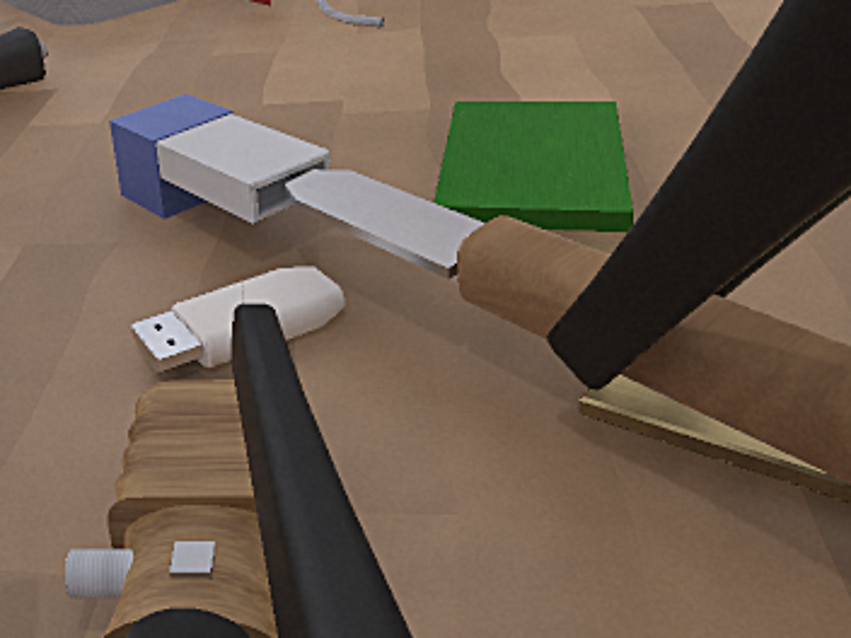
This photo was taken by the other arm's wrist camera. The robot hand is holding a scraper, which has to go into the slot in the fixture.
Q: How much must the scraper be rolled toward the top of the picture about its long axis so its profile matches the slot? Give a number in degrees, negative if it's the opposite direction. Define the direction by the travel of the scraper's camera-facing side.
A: 3
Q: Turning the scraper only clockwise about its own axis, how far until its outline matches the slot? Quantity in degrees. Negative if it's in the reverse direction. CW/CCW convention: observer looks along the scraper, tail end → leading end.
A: 3
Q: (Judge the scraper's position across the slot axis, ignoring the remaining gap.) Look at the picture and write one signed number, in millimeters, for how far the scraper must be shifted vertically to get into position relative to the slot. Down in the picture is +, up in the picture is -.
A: +2 mm
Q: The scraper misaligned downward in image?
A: No
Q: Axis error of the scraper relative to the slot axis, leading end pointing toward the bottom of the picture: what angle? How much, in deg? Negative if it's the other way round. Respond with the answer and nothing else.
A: 0
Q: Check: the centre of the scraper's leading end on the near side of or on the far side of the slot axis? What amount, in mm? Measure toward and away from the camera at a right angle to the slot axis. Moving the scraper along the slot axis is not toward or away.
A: 1 mm to the near side
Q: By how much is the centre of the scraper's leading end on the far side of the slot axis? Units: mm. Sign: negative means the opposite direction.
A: -1
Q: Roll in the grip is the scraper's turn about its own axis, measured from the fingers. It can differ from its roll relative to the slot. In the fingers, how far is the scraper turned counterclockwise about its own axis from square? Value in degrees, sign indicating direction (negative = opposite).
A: 0
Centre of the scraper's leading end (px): [299, 179]
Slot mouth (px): [292, 186]
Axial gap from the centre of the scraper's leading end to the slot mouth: 2 mm
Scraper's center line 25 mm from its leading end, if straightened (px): [382, 213]
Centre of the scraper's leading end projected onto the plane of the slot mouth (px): [293, 176]
